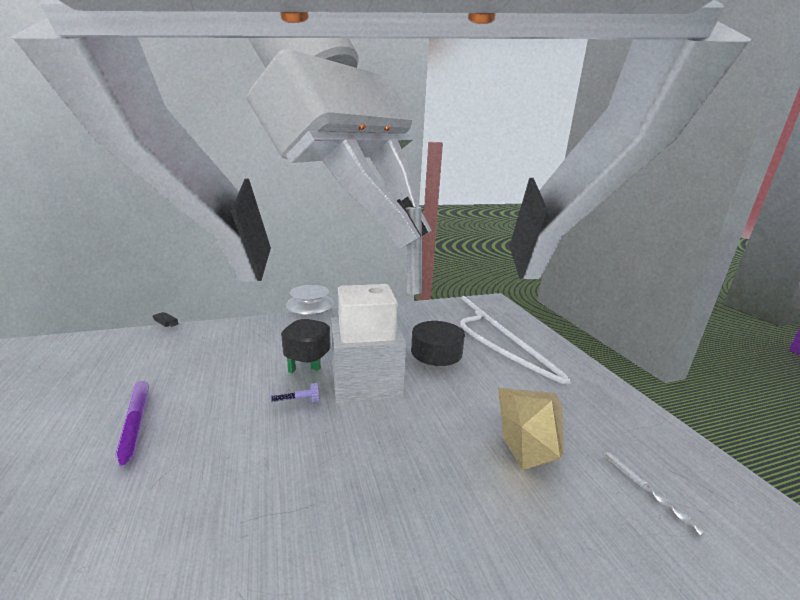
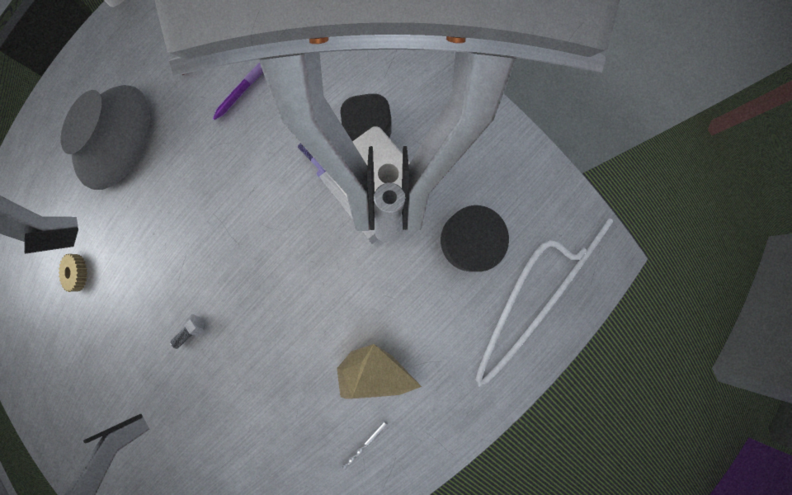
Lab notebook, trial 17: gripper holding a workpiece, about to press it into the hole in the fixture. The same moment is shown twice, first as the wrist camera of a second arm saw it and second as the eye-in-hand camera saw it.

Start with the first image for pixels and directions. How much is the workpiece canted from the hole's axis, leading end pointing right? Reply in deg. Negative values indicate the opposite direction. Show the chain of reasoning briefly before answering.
Leading end at (414, 291)
50 mm back along its center line: (413, 224)
If it were straight, that would be at (418, 225)
The difference has a component of 4.6 px left
At about 1.43 px/mm, that's 4.6 / 1.43 = 3.2 mm
Its tail end leans asin(3.2 / 50) = 4° that way, so its leading end points right
Answer: 4
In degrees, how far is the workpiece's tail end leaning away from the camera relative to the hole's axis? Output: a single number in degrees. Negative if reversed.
4
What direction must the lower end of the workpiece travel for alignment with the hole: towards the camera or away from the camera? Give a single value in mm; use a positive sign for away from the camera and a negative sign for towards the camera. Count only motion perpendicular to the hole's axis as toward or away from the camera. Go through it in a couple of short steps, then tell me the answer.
The first image: leading end at (414, 291), hole at (375, 290)
The second image: leading end at (385, 231), hole at (388, 173)
Let g be the gap along the axis, d the offset away from the first image's camera, and s the offset to the right in the first image
s ≈ 29.6 mm
In the first image it looks -0.5 mm out along the axis: 0.93 g + 0.38 d - 0.02 s = -0.5
In the second image it looks -1.8 mm across the axis (right is positive): 0.9 d + 0.45 s = -1.8
Solving: g = 7.0 mm, d = -16.8 mm
Answer: 16.8
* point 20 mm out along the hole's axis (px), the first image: (376, 266)
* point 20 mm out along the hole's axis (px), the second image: (388, 162)
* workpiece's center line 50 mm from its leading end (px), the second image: (388, 205)
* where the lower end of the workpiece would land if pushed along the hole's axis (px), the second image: (385, 233)
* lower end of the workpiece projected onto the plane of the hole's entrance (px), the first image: (414, 300)
